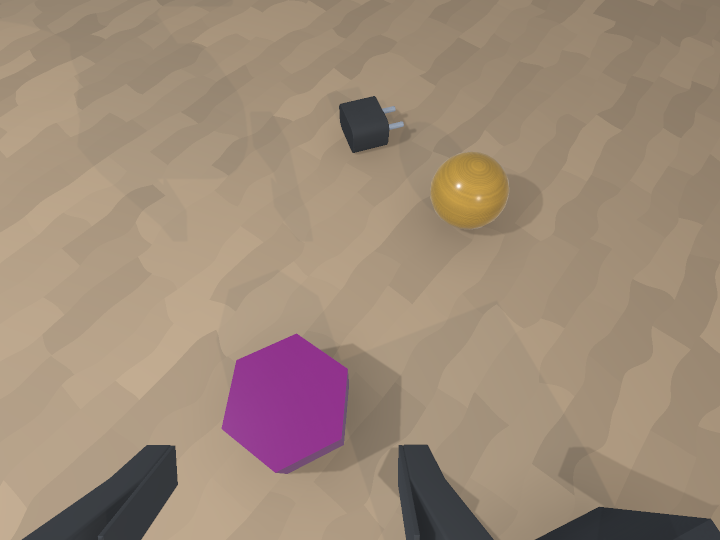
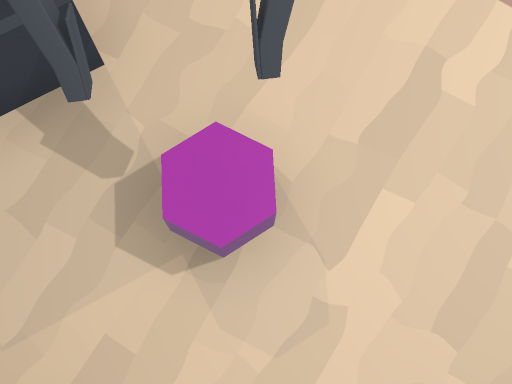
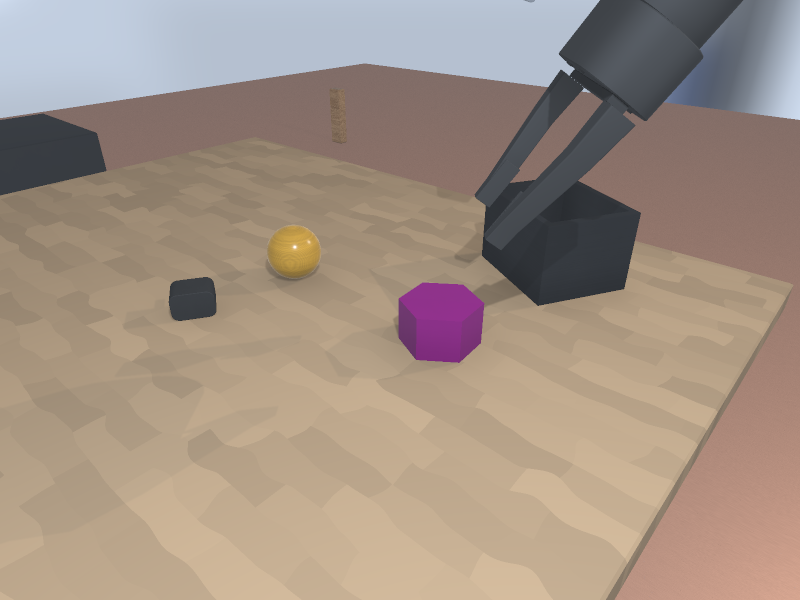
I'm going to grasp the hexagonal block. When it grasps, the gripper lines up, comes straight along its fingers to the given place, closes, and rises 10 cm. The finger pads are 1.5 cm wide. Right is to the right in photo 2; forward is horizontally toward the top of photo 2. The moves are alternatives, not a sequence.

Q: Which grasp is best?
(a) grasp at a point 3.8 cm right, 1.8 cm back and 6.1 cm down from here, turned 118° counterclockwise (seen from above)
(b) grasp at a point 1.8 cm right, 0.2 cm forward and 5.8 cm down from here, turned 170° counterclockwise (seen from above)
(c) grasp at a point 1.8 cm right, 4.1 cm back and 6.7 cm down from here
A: (c)

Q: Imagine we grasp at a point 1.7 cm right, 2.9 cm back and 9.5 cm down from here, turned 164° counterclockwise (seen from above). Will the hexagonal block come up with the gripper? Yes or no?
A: Yes

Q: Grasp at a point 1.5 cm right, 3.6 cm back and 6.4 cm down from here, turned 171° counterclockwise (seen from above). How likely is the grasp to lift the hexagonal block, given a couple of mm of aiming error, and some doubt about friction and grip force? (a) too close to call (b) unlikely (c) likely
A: c

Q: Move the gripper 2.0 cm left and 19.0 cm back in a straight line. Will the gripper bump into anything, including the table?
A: No.

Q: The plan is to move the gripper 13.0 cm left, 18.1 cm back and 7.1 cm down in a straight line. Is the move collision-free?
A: No
